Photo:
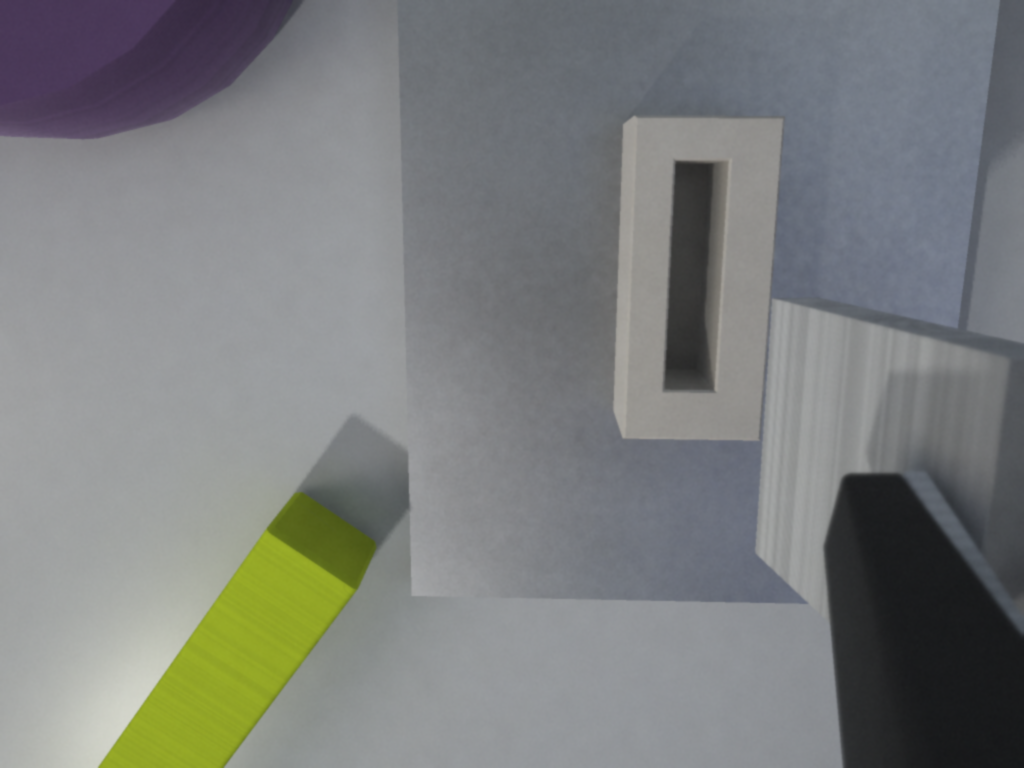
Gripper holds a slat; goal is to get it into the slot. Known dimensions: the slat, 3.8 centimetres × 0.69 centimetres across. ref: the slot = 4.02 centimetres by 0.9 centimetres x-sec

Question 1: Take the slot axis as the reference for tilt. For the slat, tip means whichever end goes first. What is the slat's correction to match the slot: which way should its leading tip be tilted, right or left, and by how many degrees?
Right, 11 degrees
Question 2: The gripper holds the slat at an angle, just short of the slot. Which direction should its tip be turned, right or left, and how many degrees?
Right, 11 degrees
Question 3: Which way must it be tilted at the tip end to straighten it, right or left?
right
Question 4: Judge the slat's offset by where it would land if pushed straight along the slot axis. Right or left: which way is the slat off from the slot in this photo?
It's off to the right.
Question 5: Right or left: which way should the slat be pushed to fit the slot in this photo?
It should be pushed to the left.
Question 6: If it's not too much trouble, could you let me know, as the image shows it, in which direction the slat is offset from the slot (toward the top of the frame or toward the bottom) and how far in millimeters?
Toward the bottom of the frame, 18.4 mm
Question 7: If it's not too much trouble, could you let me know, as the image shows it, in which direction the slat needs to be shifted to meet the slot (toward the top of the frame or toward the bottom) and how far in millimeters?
Toward the top of the frame, 18.4 mm
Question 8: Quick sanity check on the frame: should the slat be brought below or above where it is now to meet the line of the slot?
Above
